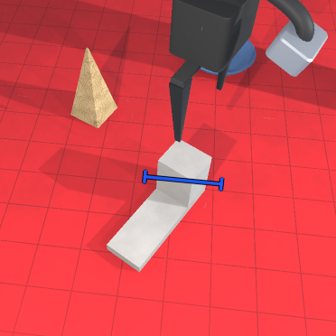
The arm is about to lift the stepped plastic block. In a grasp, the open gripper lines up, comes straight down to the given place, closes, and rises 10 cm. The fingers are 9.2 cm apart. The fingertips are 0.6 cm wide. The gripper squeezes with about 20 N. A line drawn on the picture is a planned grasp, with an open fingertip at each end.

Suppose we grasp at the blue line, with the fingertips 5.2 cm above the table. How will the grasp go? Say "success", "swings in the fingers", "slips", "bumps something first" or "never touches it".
slips
